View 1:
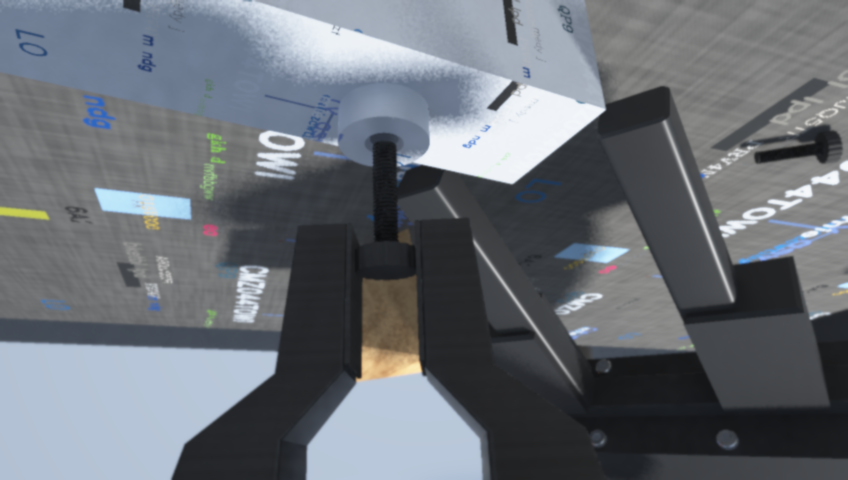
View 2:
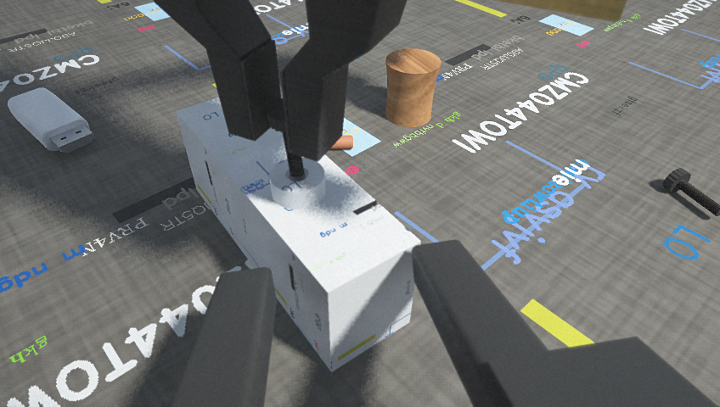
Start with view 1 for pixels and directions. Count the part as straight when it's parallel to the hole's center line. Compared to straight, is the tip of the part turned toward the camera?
Yes
